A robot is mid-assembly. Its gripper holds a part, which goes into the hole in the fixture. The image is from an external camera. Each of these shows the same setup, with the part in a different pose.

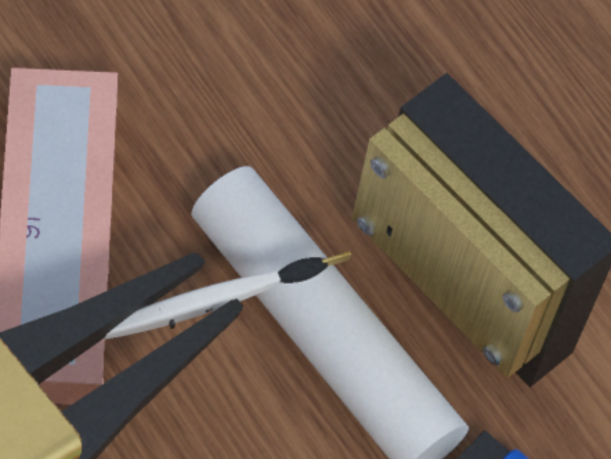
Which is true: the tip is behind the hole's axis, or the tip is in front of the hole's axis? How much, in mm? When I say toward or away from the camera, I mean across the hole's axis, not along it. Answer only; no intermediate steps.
3.2 mm in front
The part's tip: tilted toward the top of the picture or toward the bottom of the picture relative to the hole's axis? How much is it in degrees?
19° down
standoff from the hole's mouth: 13.6 mm

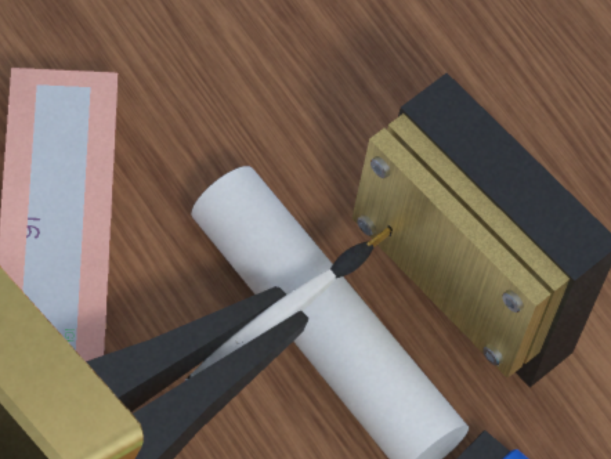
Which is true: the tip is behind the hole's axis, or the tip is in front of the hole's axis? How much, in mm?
0.0 mm
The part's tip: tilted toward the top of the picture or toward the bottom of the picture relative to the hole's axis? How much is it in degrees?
0°
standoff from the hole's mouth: 0.1 mm

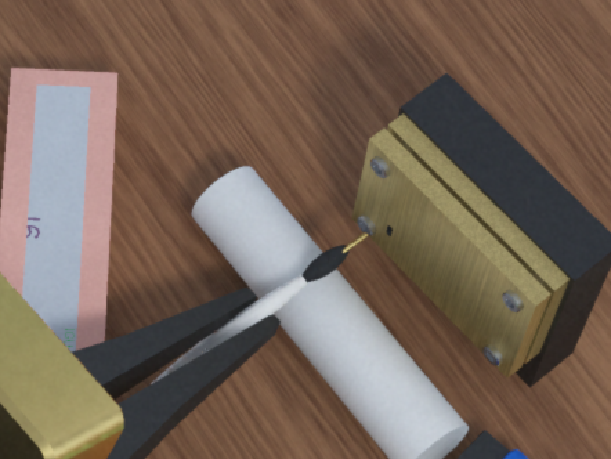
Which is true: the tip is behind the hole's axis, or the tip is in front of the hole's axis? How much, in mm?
0.5 mm behind
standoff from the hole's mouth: 4.9 mm

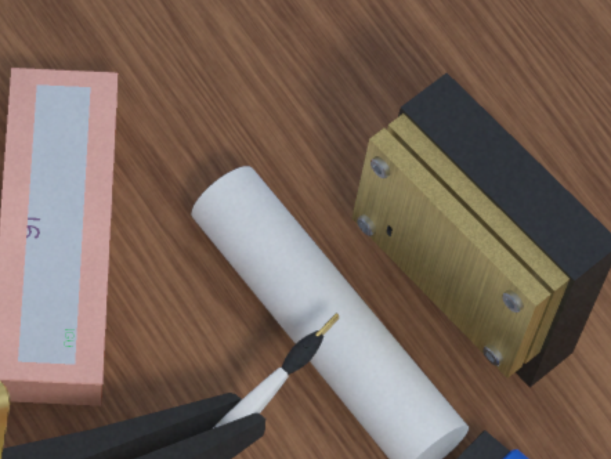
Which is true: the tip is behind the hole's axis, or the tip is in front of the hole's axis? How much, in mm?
3.5 mm in front
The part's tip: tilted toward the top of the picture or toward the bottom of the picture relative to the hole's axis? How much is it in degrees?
8° up
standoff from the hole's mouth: 25.6 mm
